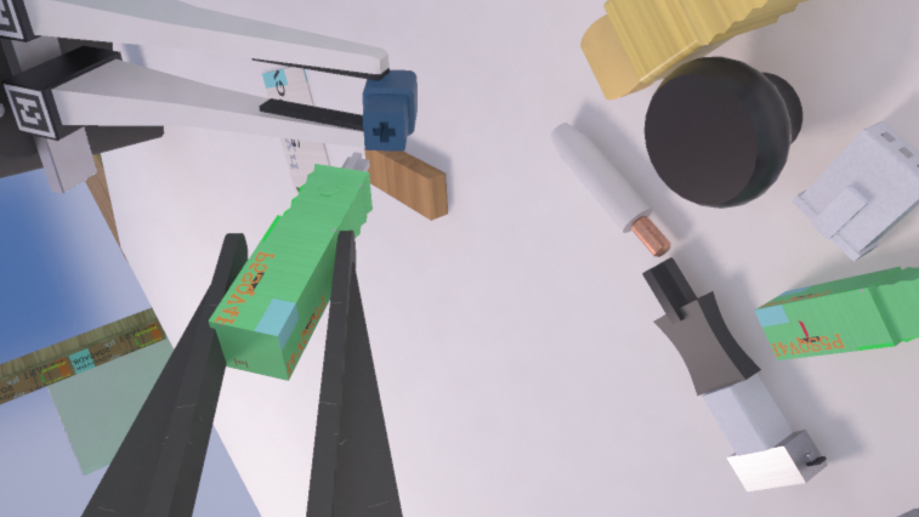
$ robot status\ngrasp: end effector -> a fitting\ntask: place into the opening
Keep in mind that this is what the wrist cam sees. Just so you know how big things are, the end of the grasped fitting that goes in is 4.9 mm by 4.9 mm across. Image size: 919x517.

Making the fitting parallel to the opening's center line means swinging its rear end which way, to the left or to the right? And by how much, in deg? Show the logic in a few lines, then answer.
Tip at [358, 161]
50 mm back along its center line: [260, 332]
If it were straight, that would be at [319, 306]
The difference has a component of 53.2 px to the left
At about 6.05 px/mm, that's 53.2 / 6.05 = 8.8 mm
Its rear end leans asin(8.8 / 50) = 10° that way, so its tip points to the right
=> 10 deg right
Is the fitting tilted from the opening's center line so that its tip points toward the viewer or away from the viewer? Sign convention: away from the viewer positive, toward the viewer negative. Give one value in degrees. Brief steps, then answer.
If it were straight, the fitting would be seen about 29° from end-on
It's seen about 42° from end-on
Its rear end leans 42 - 29 = 13° away from the viewer, so its tip points toward the viewer
=> -13
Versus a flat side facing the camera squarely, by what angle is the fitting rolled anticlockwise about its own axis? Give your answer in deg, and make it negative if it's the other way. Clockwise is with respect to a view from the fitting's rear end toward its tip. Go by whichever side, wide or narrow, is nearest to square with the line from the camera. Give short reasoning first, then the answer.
Across its tip, its midline runs from [348, 159] to [369, 162]
Square to the camera, that would run from [349, 155] to [368, 167]
So it's rolled about 28° anticlockwise
=> 28
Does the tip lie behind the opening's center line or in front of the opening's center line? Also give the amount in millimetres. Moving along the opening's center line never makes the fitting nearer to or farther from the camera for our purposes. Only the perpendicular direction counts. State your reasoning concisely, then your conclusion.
Tip at [358, 161], opening at [384, 132]
Gap along the axis ≈ 18.2 mm
Pushed straight in, it lands at [368, 124]
Its miss has a component of 3.2 px toward the viewer
Scale that way ≈ 3.82 px/mm
Offset = 3.2 / 3.82 = 0.8 mm
=> 0.8 mm in front
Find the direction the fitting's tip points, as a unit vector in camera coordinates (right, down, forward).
[0.28, -0.67, 0.69]
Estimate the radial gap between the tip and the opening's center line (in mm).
4.0
